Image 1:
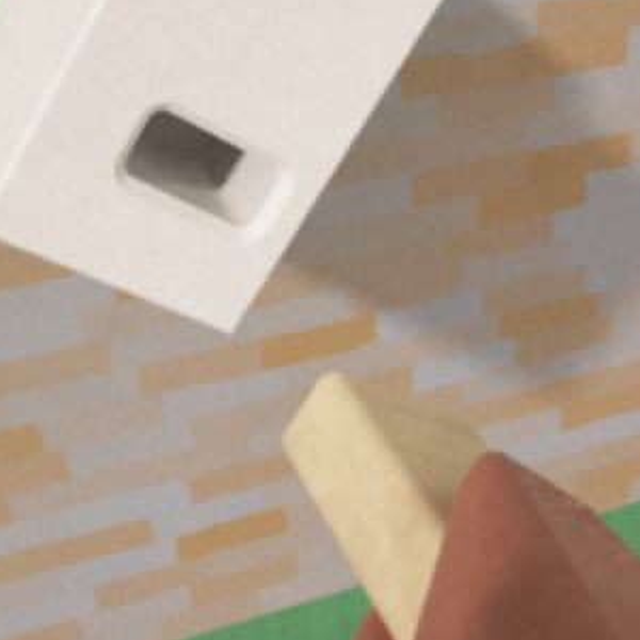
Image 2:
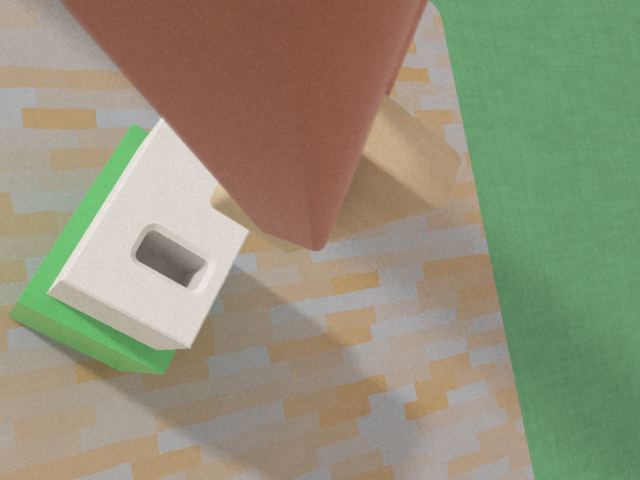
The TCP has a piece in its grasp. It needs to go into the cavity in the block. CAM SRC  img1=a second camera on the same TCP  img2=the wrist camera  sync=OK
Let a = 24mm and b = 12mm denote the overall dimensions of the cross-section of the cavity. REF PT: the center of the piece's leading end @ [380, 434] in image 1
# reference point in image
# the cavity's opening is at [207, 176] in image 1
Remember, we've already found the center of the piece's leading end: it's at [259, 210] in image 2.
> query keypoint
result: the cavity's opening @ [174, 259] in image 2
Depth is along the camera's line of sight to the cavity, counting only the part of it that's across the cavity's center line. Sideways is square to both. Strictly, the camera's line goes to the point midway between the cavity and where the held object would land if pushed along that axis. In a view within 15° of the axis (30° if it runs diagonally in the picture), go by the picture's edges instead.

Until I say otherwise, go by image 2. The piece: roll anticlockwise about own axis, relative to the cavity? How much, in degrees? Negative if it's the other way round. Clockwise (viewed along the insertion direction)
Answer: +0.5
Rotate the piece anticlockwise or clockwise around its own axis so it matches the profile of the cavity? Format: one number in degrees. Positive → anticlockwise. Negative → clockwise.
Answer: -0.5
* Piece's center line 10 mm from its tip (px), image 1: [414, 485]
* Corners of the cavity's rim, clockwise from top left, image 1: [159, 109], [288, 176], [250, 237], [121, 176]
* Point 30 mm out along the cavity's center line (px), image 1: [266, 264]
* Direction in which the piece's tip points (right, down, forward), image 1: [-0.43, -0.58, 0.69]
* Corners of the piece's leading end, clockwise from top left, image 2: [229, 166], [307, 217], [289, 254], [208, 203]
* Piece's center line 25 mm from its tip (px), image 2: [311, 186]
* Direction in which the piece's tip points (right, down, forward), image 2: [-0.49, 0.15, 0.86]
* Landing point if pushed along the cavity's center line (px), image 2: [172, 257]
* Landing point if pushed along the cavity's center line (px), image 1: [203, 171]
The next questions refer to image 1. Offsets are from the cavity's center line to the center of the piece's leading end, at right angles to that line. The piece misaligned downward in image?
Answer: No
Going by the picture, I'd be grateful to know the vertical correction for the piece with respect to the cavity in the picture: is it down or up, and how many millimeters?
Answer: Down, 1.0 mm
